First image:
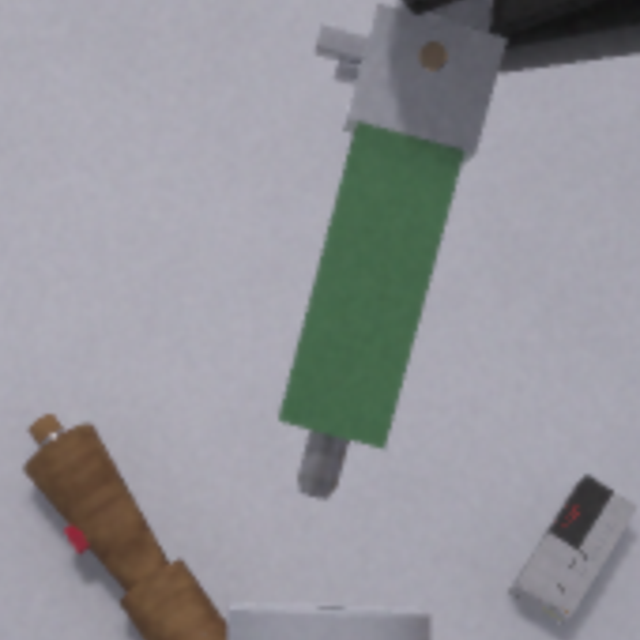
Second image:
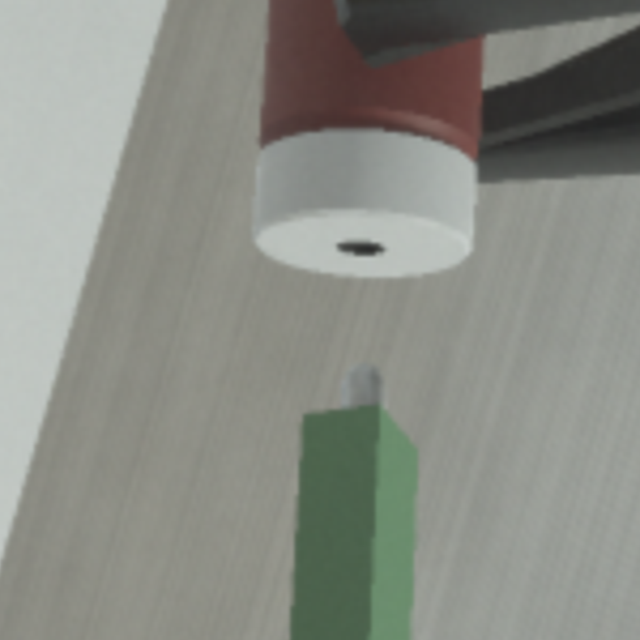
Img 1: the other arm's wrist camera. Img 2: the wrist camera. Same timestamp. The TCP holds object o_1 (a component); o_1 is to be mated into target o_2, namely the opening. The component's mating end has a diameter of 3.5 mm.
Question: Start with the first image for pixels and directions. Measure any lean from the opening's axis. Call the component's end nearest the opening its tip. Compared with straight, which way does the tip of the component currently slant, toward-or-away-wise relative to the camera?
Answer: Away from the camera
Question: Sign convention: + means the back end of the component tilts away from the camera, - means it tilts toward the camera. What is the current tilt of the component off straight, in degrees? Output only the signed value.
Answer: -5
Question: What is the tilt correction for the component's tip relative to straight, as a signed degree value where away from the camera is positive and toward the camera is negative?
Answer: -5°
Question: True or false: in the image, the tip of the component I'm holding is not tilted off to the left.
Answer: False
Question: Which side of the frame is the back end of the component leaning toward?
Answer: Right
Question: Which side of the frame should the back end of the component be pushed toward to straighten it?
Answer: Left
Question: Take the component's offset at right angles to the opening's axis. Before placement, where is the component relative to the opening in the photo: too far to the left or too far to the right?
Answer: It's too far to the left.
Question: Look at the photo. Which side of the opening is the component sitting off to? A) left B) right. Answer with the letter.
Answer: A
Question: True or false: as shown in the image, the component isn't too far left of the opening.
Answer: False
